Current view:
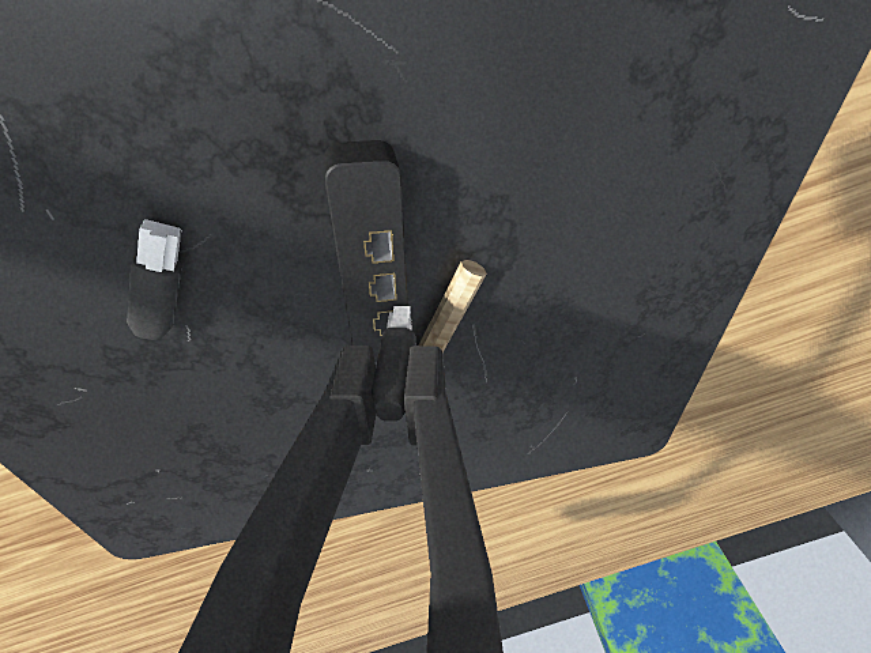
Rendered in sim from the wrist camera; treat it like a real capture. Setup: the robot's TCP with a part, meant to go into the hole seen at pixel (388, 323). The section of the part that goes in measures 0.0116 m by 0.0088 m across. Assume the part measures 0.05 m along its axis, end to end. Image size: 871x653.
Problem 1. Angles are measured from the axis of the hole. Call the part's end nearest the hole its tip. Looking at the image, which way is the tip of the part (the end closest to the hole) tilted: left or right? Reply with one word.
right

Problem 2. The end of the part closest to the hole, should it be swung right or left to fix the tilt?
It should be swung left.

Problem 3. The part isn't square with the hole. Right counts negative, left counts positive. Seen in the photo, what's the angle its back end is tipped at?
13°

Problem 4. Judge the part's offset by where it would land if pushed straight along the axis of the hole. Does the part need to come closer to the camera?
No.

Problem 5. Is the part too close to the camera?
Yes.

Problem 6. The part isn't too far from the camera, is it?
No, it isn't.

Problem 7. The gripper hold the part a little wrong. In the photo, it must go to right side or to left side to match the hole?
Left side

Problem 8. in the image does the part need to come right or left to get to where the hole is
left

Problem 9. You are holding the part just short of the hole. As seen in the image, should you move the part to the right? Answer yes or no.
No

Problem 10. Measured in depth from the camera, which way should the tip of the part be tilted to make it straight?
Toward the camera

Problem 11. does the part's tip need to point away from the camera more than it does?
no

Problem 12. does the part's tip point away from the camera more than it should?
yes
